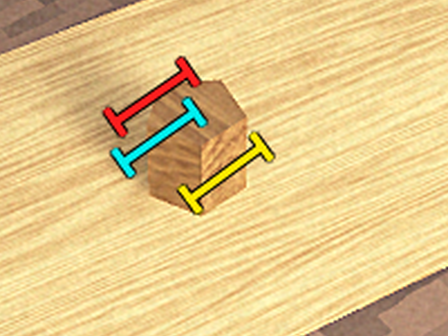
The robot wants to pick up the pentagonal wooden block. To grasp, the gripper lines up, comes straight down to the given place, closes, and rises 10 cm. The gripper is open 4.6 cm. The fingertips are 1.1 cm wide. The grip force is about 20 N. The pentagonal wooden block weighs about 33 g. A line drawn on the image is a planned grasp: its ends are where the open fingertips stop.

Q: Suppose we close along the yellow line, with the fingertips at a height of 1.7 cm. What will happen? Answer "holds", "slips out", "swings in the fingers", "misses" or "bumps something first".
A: holds
